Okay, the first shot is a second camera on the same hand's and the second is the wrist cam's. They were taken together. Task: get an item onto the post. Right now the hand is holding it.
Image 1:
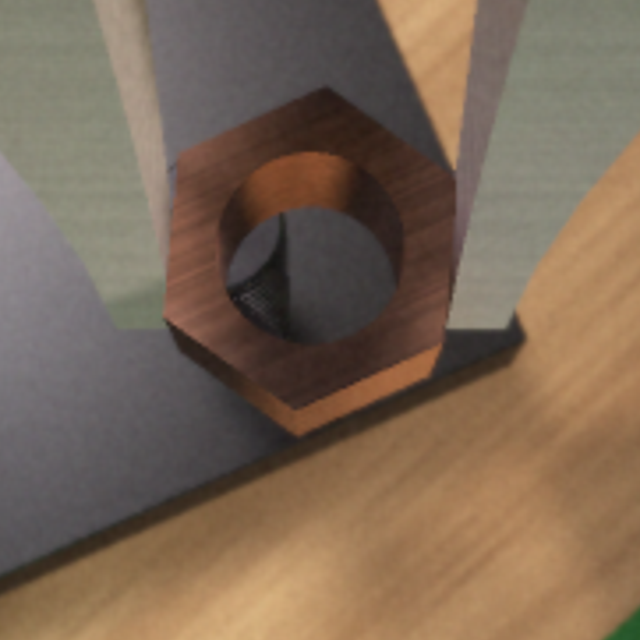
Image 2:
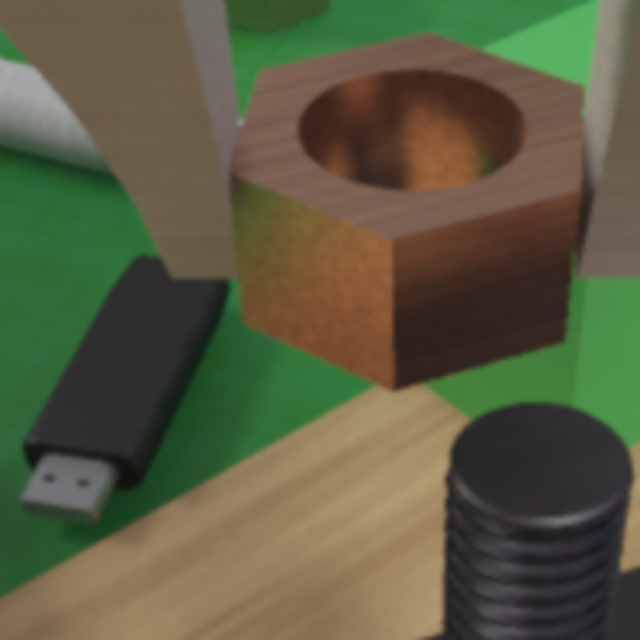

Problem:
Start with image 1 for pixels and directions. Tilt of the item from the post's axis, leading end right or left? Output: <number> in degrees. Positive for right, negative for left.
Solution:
0

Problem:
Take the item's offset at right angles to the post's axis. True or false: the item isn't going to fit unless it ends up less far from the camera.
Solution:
False
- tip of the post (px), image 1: (214, 220)
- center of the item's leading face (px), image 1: (310, 292)
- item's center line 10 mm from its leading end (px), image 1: (310, 249)
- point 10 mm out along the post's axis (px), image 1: (203, 173)
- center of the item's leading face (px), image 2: (412, 281)
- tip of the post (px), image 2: (540, 457)
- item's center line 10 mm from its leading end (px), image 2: (412, 130)
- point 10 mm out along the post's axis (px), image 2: (552, 323)
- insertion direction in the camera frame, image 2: [0.00, 0.63, 0.77]
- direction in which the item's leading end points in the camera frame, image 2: [0.00, 0.63, 0.77]
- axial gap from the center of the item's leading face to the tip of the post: 0.72 cm
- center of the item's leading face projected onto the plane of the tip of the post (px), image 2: (412, 376)
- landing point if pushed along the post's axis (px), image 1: (310, 318)

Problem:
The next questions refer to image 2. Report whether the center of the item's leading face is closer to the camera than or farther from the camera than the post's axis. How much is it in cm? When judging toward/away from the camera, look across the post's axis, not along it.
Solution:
0.75 cm farther

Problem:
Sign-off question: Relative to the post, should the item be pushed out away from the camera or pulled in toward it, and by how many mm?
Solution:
In toward the camera, 7.5 mm
